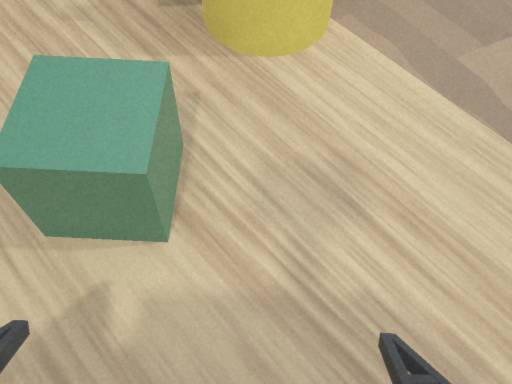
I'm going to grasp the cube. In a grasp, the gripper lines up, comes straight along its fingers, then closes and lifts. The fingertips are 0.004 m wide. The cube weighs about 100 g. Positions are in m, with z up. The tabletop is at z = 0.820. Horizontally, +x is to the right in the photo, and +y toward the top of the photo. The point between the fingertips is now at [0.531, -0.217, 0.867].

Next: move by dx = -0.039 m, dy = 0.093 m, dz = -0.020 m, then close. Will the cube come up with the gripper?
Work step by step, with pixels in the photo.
Open fingertips: [10, 101] and [234, 110]
Their height above the table: 0.027 m
Way in: clear.
The fingers overlap it by 0.035 m from their tips.
Width at the pads: 0.048 m
Once gripped, the pads press on it head-on.
Weight: about 100 g
Center of mass: [104, 153]
The pads can hold that.
Answer: Yes.
